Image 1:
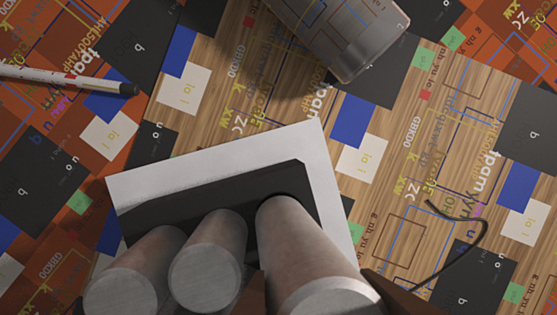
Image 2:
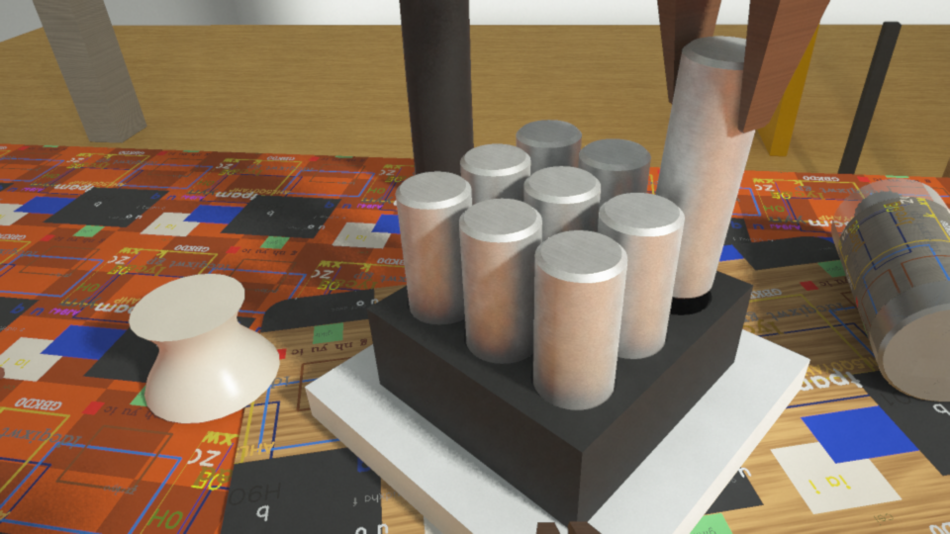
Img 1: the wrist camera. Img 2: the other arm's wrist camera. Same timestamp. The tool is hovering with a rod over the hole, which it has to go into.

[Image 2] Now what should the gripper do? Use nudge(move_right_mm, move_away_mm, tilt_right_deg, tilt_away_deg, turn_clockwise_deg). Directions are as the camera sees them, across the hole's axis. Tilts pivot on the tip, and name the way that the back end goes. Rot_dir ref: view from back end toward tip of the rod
nudge(-0.1, -0.2, -3, 2, 0)
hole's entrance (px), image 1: [279, 217]
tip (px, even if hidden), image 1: [280, 220]
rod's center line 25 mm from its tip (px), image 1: [286, 233]
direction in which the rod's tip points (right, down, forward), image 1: [-0.10, -0.06, 0.99]
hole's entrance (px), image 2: [673, 292]
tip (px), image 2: [675, 278]
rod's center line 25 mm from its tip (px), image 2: [686, 233]
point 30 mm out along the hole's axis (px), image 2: [682, 237]
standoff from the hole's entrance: 7.6 mm
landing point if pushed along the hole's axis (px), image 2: [673, 292]
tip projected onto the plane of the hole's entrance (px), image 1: [279, 217]
